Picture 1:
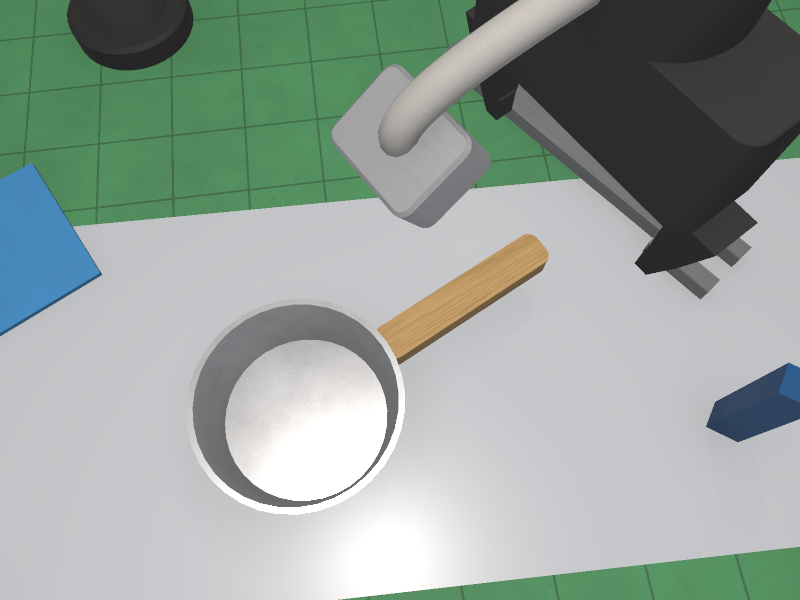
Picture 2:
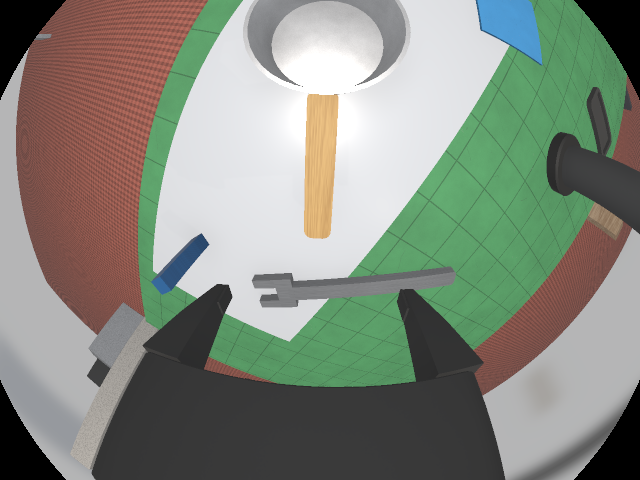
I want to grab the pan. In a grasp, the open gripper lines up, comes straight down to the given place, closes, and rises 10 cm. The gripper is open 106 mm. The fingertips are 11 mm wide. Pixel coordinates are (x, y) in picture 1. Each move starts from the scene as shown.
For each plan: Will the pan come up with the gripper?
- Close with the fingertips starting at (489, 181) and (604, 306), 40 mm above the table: No
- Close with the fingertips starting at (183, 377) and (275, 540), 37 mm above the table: No
